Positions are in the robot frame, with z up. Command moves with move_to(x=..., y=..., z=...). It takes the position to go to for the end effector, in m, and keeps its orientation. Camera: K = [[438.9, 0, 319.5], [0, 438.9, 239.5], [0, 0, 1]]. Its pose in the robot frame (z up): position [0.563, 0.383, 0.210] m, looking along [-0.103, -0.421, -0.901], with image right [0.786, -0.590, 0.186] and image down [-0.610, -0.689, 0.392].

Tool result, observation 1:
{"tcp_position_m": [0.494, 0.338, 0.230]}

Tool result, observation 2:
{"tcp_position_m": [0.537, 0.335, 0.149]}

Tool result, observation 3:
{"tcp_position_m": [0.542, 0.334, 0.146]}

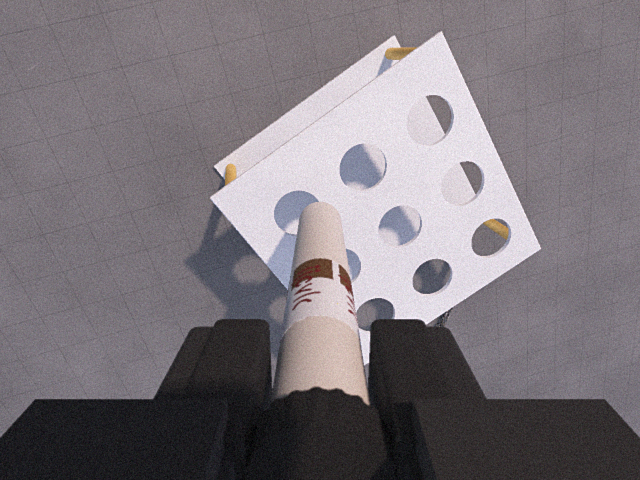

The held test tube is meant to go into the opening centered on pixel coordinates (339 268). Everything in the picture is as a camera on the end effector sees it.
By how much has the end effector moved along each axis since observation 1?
[0.048, -0.004, -0.084]
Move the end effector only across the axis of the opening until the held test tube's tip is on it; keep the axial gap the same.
move_to(x=0.534, y=0.305, z=0.146)
